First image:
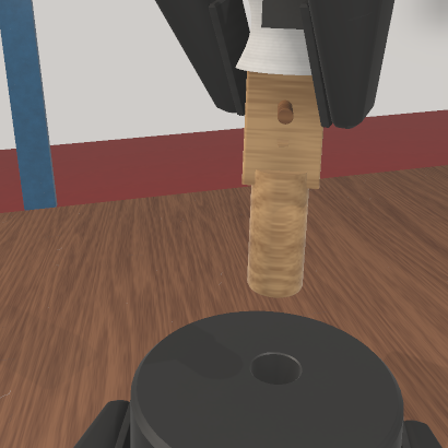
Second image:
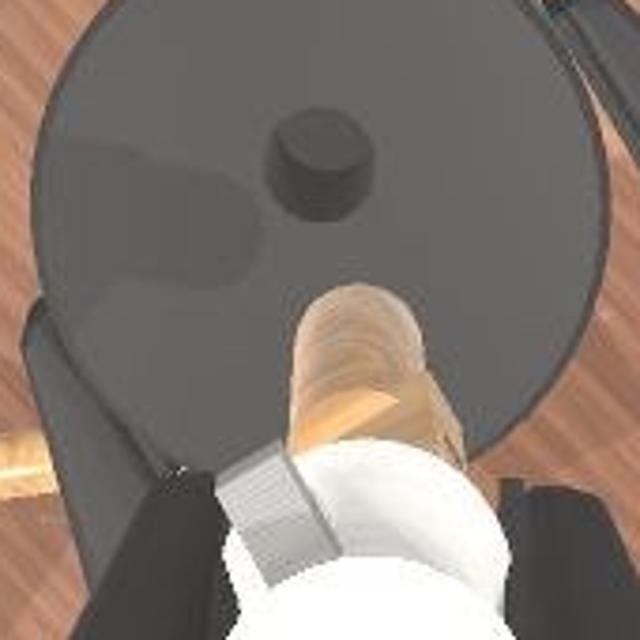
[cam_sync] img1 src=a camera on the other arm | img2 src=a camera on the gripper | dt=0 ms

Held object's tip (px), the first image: (274, 284)
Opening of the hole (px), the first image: (275, 367)
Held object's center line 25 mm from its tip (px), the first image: (281, 158)
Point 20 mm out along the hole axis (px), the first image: (279, 281)
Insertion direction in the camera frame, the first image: [-0.02, 0.99, 0.17]
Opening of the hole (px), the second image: (320, 165)
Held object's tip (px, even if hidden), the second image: (358, 348)
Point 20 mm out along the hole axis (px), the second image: (311, 222)
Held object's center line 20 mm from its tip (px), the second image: (361, 447)
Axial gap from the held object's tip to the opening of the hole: 24.2 mm
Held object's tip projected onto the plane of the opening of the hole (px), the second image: (363, 262)
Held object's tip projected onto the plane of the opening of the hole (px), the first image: (270, 397)
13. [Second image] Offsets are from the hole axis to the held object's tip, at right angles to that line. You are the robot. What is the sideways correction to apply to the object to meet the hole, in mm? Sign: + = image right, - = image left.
-4.1 mm
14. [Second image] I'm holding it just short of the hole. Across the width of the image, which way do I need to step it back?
To the left.
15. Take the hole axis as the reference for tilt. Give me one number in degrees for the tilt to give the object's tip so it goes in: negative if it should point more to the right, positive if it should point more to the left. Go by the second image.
-1.8°
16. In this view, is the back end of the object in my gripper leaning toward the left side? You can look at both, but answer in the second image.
No
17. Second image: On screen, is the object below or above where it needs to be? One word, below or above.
below
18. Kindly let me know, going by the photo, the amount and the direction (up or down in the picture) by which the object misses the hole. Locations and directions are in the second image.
Down, 9.0 mm
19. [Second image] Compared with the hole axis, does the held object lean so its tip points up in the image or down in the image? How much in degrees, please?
1.1° up
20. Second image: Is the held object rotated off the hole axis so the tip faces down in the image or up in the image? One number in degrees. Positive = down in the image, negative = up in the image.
-1.1
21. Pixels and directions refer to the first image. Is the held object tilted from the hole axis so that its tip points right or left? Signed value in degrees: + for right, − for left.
-1.0
